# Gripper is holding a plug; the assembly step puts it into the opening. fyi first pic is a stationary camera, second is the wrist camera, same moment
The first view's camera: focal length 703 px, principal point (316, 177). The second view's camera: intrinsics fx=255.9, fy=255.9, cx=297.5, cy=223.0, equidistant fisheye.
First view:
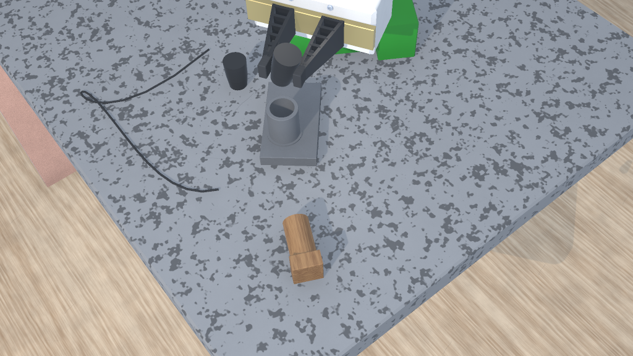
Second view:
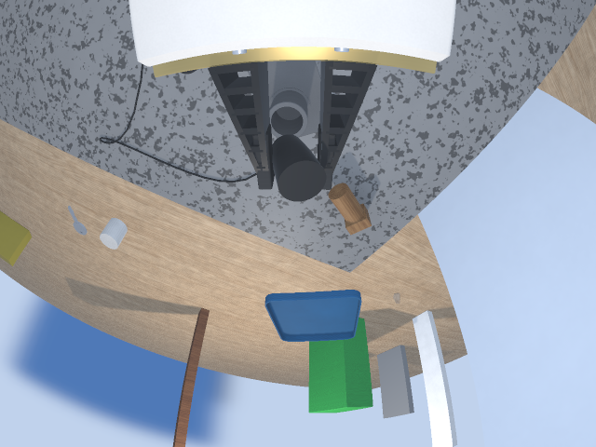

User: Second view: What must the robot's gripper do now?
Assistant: Tilt the plug's tail end 16 degrees left, pivoting on its tip. Shift the plug 2.6 mm left and 0.5 mm towards the camera. Then guide it straight in.
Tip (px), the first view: (281, 77)
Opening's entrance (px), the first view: (282, 107)
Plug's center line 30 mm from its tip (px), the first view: (287, 55)
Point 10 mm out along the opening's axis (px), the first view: (281, 100)
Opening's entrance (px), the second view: (286, 121)
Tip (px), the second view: (287, 148)
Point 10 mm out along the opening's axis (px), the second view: (286, 127)
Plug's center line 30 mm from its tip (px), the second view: (301, 180)
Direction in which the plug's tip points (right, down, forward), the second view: [-0.25, -0.69, 0.68]
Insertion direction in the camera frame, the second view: [0.02, -0.69, 0.72]
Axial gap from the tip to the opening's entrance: 39.2 mm
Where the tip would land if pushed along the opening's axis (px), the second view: (290, 122)
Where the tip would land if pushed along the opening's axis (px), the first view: (284, 109)
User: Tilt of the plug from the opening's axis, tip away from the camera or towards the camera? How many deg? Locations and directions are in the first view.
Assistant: Away, 9 degrees
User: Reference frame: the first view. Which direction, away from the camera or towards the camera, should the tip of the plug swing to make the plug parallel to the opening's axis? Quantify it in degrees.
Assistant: Towards, 9 degrees
